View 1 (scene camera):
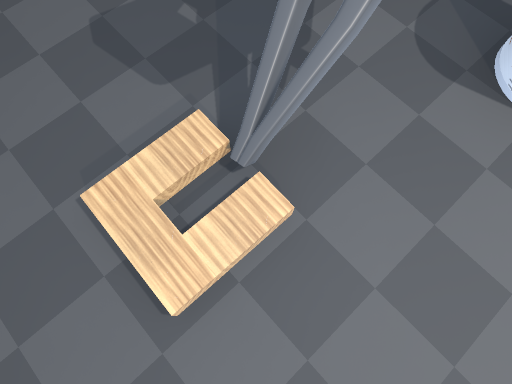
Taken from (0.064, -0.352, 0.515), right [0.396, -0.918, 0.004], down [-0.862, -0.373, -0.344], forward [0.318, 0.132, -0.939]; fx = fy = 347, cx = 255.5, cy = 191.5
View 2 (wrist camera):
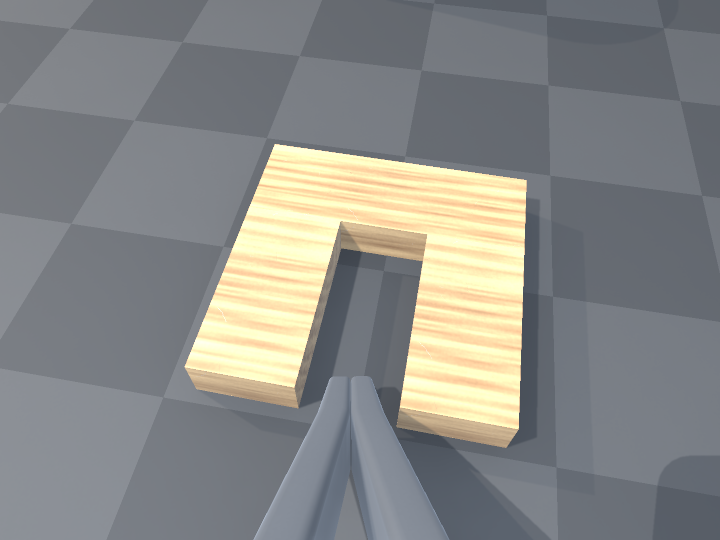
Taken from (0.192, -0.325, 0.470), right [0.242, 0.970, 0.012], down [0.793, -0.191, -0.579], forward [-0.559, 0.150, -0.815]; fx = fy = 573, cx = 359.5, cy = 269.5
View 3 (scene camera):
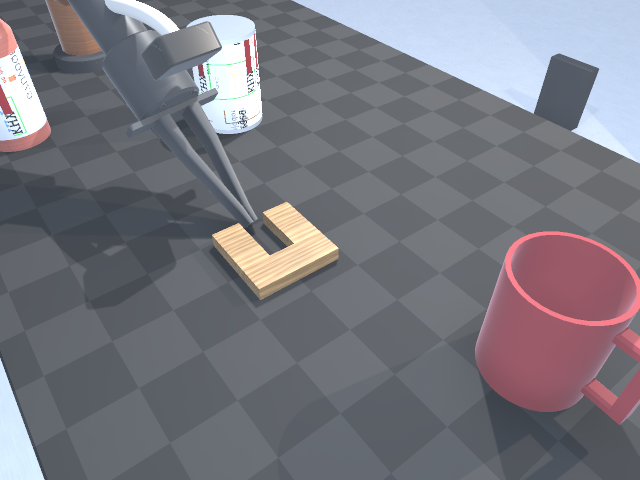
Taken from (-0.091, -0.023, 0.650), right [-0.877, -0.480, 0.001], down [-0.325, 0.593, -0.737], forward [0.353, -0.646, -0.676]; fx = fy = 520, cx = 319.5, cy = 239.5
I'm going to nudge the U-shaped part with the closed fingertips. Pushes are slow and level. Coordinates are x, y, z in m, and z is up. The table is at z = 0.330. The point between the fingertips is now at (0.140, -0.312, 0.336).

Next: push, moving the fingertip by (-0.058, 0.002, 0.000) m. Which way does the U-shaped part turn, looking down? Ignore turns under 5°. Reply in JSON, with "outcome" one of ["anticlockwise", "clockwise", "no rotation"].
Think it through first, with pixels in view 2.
The push goes from (350, 407) to (313, 227).
In view 2, it goes mostly up.
The center of mass is at (377, 265).
The push's line passes left of the center of mass.
Pushing up, left of the center of mass, turns it clockwise.
Answer: {"outcome": "clockwise"}
